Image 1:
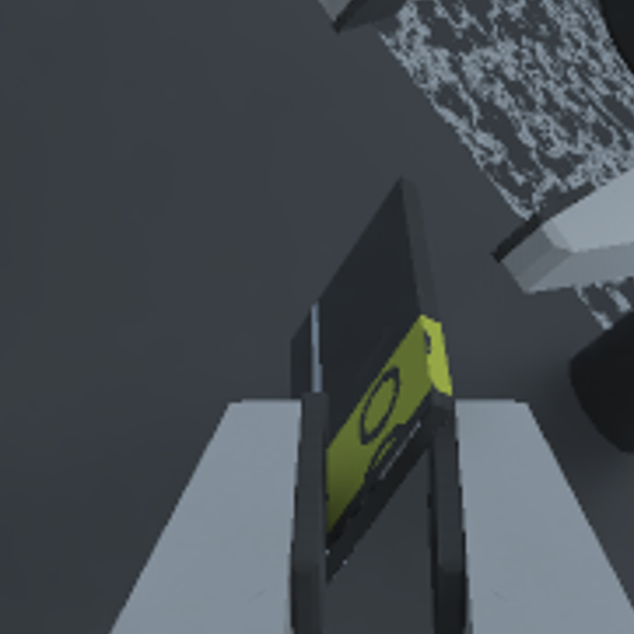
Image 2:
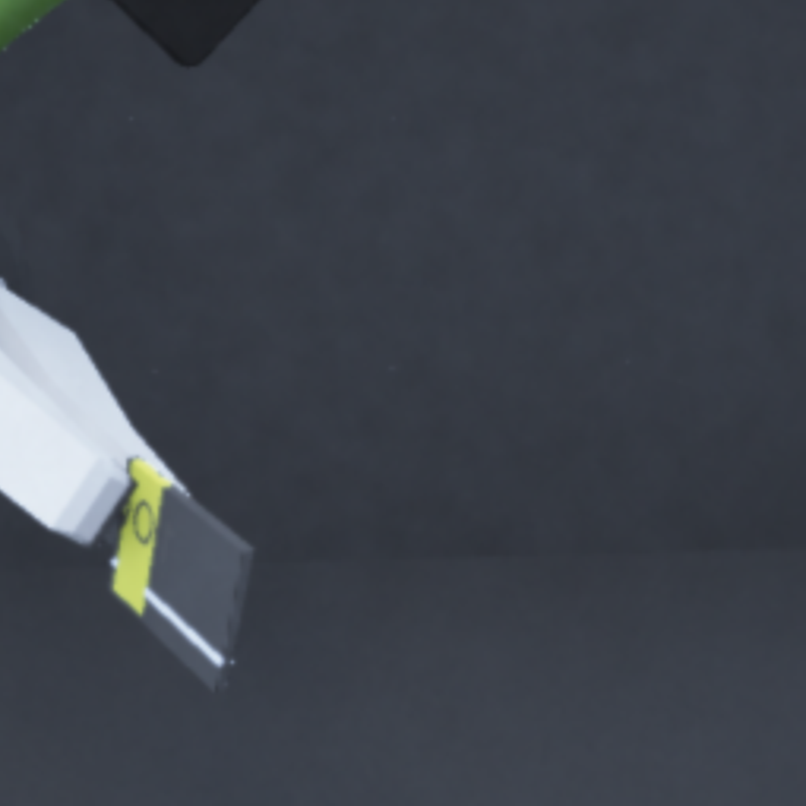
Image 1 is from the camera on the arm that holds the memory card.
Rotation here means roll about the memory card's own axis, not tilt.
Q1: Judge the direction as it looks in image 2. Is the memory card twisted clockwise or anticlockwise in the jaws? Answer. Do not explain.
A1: Anticlockwise

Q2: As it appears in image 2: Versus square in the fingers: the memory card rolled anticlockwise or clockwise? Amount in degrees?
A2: Anticlockwise, 30°

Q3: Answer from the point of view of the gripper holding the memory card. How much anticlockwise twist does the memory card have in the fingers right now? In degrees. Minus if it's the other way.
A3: -30

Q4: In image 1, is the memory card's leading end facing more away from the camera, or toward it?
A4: Away
